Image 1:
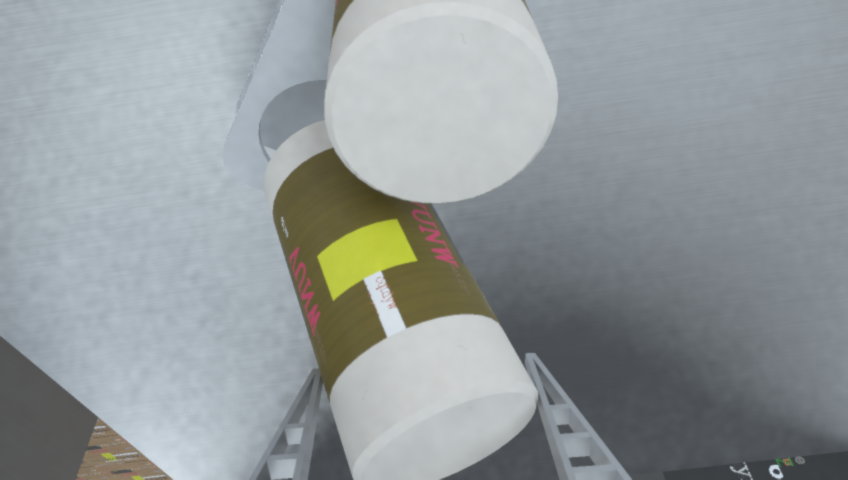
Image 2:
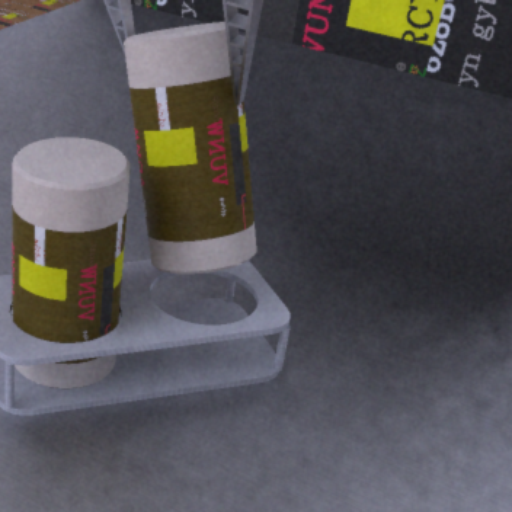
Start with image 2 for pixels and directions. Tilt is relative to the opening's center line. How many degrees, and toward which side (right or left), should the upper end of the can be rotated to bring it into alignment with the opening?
13° to the right
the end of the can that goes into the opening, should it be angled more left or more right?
left
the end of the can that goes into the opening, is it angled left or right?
right
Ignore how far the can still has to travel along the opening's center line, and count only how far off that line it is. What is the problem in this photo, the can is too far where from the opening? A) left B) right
A
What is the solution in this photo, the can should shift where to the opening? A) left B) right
B
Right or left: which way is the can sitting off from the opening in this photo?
left
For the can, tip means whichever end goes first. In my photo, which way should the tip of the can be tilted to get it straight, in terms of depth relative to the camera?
Away from the camera
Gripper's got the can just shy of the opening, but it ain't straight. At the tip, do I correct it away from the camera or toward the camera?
Away
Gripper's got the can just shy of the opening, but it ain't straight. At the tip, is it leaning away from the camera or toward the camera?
Toward
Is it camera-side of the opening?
No.
